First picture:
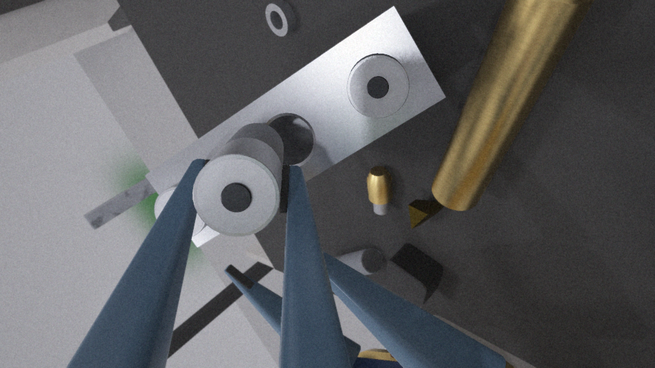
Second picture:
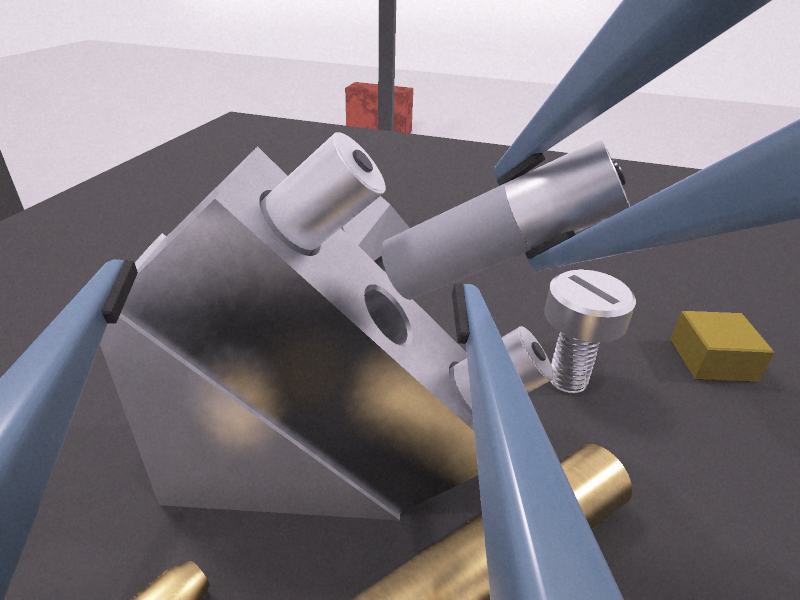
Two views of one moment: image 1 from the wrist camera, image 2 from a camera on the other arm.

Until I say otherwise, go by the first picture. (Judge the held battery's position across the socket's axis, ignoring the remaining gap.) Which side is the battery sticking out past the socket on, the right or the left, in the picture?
left

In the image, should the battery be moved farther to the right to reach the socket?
Yes

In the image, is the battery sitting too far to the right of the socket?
No

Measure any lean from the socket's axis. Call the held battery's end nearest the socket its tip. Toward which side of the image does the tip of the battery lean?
Left

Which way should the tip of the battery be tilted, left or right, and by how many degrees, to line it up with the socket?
Right, 11 degrees

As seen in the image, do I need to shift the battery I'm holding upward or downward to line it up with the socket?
upward

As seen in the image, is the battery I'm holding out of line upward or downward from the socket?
downward
